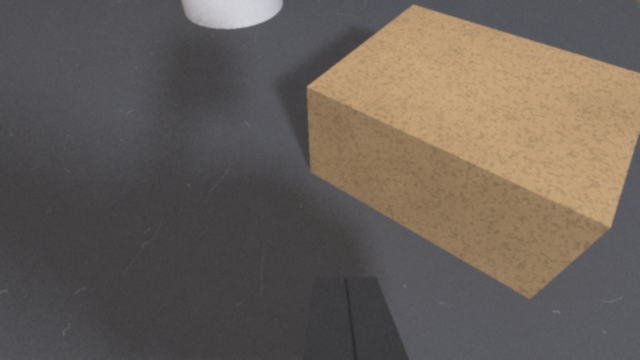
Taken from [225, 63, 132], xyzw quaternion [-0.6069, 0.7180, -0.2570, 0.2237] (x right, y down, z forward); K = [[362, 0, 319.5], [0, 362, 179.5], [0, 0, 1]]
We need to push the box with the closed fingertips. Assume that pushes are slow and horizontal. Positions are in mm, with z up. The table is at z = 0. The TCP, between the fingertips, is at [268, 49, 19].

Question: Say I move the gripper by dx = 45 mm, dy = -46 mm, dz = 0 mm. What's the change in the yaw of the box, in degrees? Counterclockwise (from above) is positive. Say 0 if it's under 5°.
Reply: 0

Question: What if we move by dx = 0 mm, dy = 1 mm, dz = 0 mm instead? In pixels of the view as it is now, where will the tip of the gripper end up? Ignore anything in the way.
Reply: [340, 297]

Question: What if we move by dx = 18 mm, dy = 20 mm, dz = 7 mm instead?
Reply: [275, 247]
